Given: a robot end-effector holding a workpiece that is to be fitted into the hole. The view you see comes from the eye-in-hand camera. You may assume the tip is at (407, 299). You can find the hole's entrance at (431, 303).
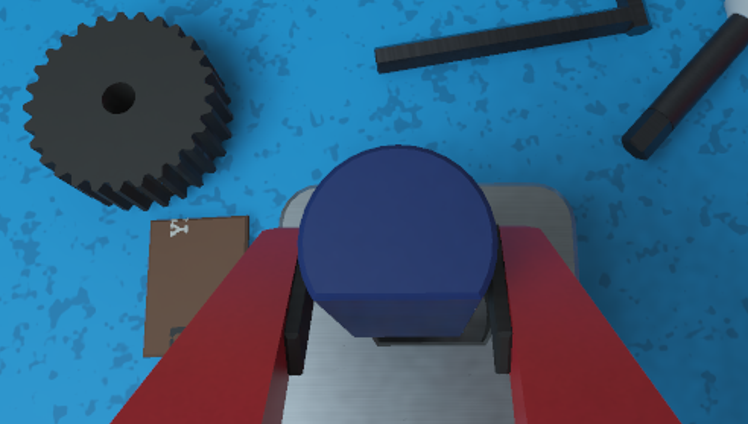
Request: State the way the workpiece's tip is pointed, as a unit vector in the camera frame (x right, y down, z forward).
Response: [0.00, 0.35, 0.94]
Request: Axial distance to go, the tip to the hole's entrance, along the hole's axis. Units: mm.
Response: Can't tell exactly from nearly end-on: roughly 0 to 17 mm. A side view would settle it.
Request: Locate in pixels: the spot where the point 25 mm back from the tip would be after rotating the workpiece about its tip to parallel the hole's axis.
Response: (403, 282)
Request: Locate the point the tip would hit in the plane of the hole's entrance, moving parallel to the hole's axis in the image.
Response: (407, 301)
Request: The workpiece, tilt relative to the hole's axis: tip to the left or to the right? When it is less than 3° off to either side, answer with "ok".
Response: ok
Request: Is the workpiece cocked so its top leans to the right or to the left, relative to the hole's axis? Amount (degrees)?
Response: 0°
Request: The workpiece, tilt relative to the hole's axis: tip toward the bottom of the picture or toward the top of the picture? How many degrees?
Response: 0°
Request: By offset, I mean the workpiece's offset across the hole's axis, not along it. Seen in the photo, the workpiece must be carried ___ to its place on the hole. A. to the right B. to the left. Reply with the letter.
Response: A
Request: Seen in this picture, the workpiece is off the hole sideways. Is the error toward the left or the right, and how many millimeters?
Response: Toward the left, 4.4 mm
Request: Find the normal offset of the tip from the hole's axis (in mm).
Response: 4.5 mm
